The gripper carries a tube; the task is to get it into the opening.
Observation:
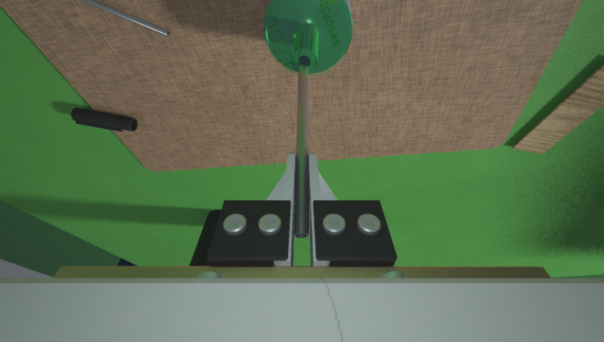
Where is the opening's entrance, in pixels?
(304, 61)
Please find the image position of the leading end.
(303, 69)
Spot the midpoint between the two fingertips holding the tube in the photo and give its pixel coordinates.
(301, 158)
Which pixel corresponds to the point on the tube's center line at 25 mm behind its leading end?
(302, 105)
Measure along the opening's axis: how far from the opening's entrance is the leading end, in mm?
1 mm
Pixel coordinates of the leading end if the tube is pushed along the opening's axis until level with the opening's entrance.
(303, 67)
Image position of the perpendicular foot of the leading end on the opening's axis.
(303, 63)
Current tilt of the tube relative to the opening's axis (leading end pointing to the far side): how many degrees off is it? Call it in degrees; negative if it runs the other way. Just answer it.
-8
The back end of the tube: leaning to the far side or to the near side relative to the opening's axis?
Far side
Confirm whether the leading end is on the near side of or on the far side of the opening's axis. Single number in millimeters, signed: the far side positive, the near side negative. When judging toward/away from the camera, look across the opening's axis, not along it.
+3
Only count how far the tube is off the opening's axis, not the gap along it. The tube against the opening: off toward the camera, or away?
away
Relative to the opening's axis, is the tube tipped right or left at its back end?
Right
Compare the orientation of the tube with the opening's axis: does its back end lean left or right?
Right
